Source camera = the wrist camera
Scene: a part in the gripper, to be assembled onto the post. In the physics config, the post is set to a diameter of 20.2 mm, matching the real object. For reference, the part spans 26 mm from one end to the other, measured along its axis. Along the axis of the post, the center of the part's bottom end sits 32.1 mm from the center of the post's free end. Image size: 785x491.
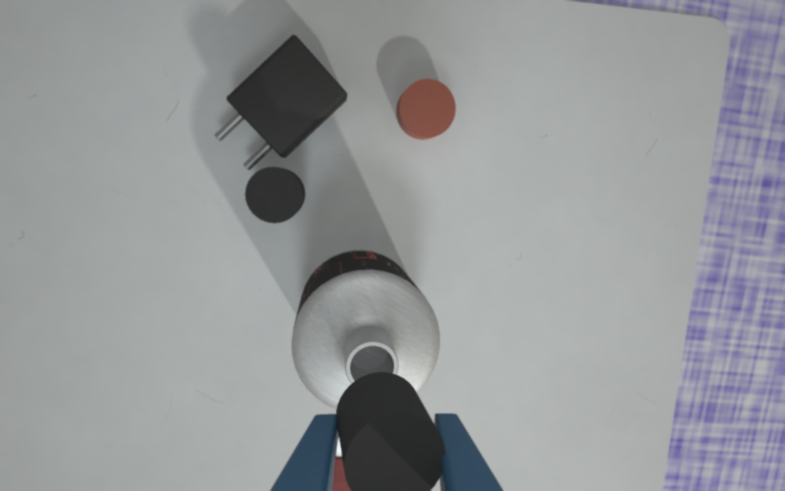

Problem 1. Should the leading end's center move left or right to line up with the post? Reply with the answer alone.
right
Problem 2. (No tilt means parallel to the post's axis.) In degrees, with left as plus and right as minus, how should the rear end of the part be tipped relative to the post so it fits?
+4°
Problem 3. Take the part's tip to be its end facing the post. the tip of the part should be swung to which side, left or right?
right
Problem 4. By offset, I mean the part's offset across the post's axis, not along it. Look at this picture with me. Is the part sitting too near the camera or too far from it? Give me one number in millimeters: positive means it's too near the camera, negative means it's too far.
-1.0 mm
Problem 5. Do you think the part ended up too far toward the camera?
No
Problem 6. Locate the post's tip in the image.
(372,367)
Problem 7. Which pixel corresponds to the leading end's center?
(378,412)
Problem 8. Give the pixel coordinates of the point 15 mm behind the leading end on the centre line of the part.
(387,439)
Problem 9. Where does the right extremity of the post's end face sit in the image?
(397,361)
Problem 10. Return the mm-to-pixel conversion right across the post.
2.7
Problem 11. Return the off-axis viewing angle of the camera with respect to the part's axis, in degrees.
29
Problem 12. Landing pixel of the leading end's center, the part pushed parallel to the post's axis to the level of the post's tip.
(370,370)
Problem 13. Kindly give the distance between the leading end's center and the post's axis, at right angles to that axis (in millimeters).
1.5
